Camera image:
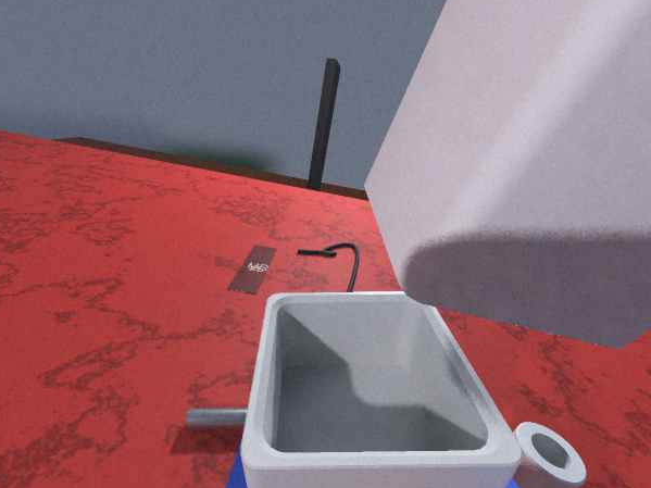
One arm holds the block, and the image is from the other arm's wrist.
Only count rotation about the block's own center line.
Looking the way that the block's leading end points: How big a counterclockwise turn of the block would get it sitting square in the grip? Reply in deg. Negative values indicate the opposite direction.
-17
